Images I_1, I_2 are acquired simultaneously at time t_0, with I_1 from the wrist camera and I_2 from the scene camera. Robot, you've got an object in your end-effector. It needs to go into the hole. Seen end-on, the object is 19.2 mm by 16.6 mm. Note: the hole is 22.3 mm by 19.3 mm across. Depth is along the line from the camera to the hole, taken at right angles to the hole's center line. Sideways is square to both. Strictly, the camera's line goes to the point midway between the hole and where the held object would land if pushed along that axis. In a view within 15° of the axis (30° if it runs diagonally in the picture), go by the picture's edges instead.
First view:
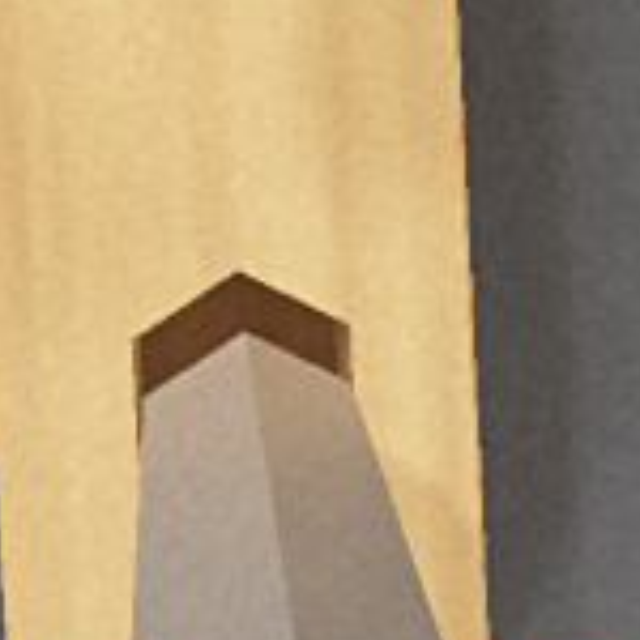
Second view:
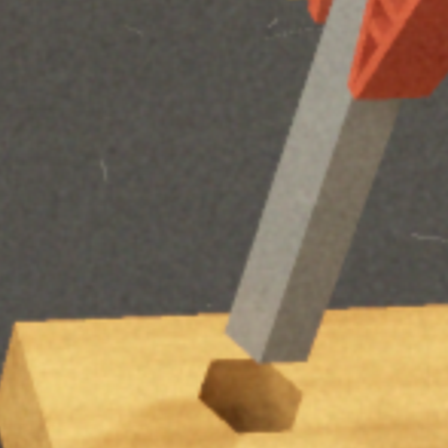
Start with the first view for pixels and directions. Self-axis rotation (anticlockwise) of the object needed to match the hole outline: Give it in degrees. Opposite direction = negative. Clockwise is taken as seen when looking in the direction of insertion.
0
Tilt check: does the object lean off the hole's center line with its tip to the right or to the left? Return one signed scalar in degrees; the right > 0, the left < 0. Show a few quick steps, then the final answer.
Tip at (251,449)
30 mm back along its center line: (265,549)
If it were straight, that would be at (263,549)
The difference has a component of 1.7 px to the right
At about 14.65 px/mm, that's 1.7 / 14.65 = 0.1 mm
Its tail end leans asin(0.1 / 30) = 0° that way
=> 0
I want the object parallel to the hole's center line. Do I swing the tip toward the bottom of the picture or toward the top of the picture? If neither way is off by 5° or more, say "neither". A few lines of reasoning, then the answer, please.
Tip at (251,449)
30 mm back along its center line: (265,549)
If it were straight, that would be at (263,549)
The difference has a component of 0.5 px toward the bottom of the picture
At about 14.32 px/mm, that's 0.5 / 14.32 = 0.0 mm
Its tail end leans asin(0.0 / 30) = 0° that way
=> neither
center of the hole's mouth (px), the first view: (244,394)
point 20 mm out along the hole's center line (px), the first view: (251,444)
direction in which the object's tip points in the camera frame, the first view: [-0.12, -0.08, 0.99]
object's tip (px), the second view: (270,331)
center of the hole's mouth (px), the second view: (250,395)
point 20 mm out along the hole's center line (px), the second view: (273,330)
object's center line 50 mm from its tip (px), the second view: (331,155)
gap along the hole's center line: 19.9 mm
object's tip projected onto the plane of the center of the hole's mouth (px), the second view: (248,395)
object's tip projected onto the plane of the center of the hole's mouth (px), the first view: (244,398)
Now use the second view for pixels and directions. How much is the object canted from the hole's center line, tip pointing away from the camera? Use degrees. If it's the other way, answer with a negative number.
0
